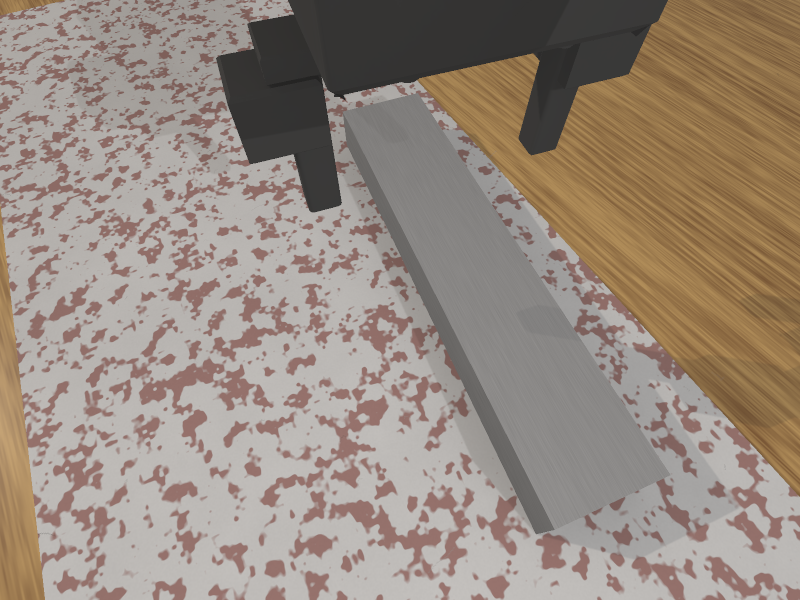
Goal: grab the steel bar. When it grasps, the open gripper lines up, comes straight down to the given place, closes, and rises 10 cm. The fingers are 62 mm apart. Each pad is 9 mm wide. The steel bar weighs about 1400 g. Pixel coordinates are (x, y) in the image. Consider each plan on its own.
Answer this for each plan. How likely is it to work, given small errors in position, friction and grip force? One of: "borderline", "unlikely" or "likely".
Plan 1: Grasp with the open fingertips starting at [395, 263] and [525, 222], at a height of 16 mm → borderline
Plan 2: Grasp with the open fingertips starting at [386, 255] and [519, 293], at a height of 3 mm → unlikely
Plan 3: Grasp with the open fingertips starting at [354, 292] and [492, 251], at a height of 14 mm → unlikely
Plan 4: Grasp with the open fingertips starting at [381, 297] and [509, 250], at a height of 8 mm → likely
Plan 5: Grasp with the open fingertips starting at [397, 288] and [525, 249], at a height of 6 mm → likely
